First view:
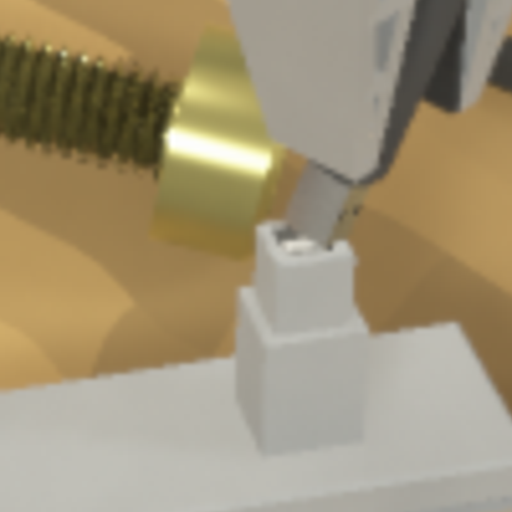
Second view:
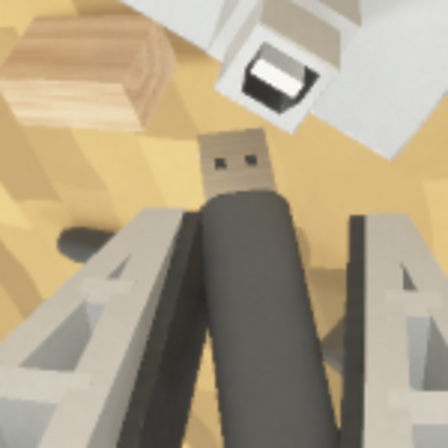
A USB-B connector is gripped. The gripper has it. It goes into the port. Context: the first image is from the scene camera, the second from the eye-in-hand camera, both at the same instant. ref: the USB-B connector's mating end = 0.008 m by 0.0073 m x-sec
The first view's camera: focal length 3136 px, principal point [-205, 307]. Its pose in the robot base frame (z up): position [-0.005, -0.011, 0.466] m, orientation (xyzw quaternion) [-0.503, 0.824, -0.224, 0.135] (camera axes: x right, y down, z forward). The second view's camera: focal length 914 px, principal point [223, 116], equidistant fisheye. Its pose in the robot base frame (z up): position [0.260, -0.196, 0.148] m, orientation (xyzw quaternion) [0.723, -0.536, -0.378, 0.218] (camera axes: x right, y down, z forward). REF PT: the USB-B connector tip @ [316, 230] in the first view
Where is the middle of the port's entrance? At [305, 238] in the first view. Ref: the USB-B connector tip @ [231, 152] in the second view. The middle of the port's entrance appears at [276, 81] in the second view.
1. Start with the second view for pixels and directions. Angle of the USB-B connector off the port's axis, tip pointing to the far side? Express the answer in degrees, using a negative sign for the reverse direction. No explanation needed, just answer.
-10

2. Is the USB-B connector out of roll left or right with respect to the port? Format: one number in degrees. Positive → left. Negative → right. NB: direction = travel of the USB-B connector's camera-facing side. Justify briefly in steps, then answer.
Across its tip, its midline runs from [198, 155] to [264, 148]
Matched to the port, that would run from [203, 141] to [259, 162]
So it's rolled about 34° left
Answer: 34

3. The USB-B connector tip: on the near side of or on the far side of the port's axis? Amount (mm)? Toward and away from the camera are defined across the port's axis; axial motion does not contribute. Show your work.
The second view: tip at [231, 152], port at [276, 81]
The first view: tip at [316, 230], port at [305, 238]
Let g be the gap along the axis, d the offset away from the second view's camera, and s the offset to the right in the second view
s ≈ -3.7 mm
In the second view it looks 9.4 mm out along the axis: 0.44 g + 0.9 d + 0.03 s = 9.4
In the first view it looks 1.3 mm out along the axis: 0.82 g - 0.44 d + 0.37 s = 1.3
Solving: g = 7.1 mm, d = 7.1 mm
Answer: Far side, 7.1 mm

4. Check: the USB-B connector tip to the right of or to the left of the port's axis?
Left

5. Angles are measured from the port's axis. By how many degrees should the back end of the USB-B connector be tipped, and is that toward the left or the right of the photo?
15°, toward the left.
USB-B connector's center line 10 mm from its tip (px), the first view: [340, 174]
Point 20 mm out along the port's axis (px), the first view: [309, 125]
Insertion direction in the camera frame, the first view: [0.07, 0.80, 0.59]
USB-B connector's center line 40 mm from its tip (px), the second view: [279, 441]
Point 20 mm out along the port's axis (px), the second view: [263, 162]
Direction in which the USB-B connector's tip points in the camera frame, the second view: [-0.10, -0.64, 0.76]
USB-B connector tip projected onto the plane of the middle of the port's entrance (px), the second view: [237, 124]
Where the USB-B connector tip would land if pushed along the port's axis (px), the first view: [315, 270]
